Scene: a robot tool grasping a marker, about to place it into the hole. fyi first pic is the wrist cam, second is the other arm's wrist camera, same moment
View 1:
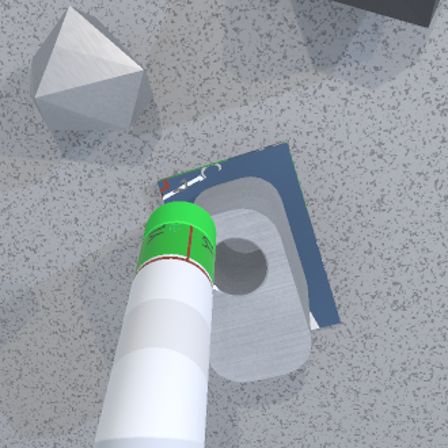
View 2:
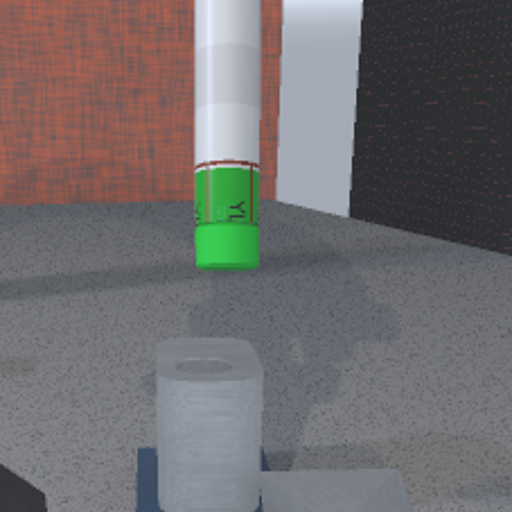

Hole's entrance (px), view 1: [236, 267]
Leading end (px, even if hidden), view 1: [180, 231]
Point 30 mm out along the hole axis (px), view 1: [228, 305]
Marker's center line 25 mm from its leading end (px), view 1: [172, 287]
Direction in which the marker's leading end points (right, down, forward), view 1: [0.11, -0.50, 0.86]
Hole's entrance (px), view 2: [204, 365]
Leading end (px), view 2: [227, 269]
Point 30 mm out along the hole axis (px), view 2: [205, 270]
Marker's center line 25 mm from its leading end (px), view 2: [227, 176]
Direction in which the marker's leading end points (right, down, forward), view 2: [0.00, 0.99, 0.12]
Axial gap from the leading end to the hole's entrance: 34.3 mm
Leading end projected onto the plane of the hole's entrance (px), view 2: [225, 387]
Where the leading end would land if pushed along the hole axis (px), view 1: [197, 198]
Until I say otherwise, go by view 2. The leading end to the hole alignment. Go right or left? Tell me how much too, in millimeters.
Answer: 6.3 mm left
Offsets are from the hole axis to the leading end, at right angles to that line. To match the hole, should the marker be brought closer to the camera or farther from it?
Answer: Farther
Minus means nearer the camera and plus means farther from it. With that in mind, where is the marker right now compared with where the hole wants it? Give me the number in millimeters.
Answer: -23.4 mm
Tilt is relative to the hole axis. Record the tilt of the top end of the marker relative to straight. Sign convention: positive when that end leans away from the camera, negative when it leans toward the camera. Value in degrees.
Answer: 13°
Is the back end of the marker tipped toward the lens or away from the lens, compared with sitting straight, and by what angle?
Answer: Away from the lens, 13°
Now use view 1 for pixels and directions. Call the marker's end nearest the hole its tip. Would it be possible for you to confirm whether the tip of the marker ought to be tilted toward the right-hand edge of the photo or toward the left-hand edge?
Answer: It ought to be tilted toward the right-hand edge.
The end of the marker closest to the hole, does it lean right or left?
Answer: It leans left.
